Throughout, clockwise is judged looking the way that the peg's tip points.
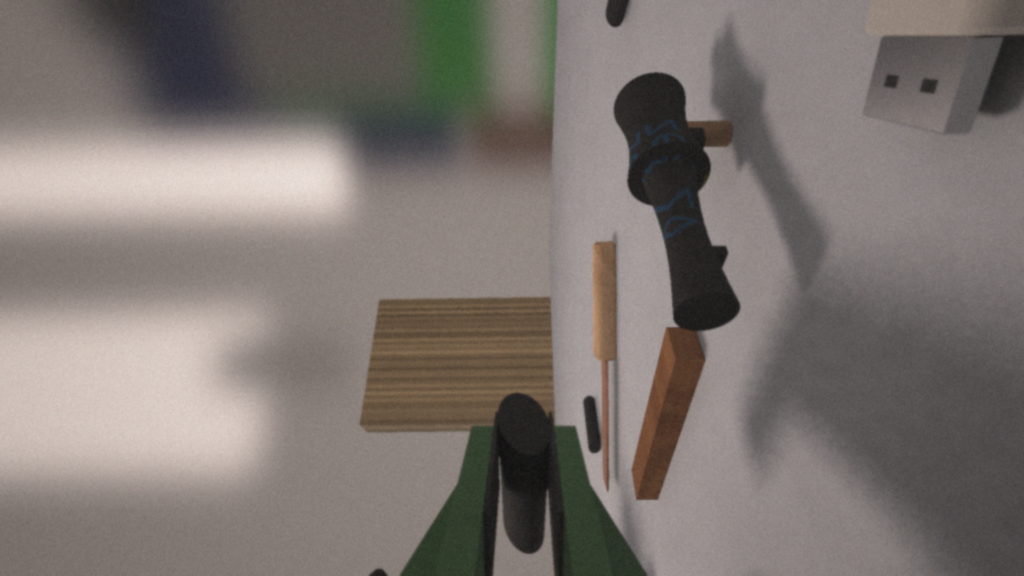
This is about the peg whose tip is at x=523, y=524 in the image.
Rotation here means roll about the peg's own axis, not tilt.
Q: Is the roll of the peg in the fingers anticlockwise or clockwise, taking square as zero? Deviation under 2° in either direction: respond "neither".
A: anticlockwise

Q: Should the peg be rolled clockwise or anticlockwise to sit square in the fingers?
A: clockwise
